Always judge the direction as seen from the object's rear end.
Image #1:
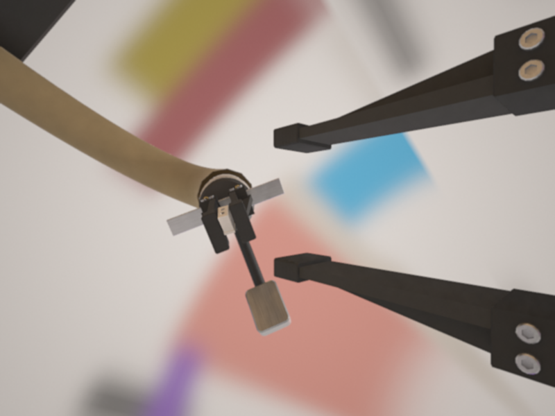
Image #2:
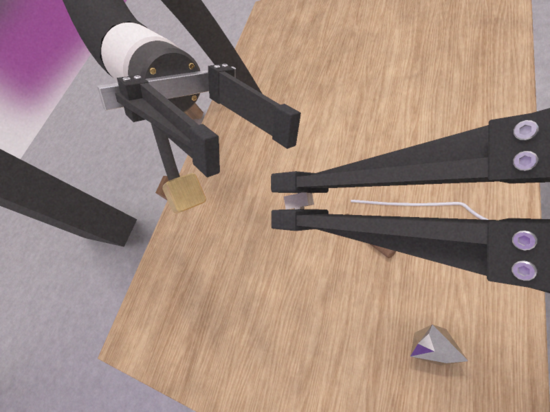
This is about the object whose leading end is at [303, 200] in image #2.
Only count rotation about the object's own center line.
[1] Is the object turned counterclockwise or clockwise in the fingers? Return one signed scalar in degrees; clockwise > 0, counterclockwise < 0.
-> -11
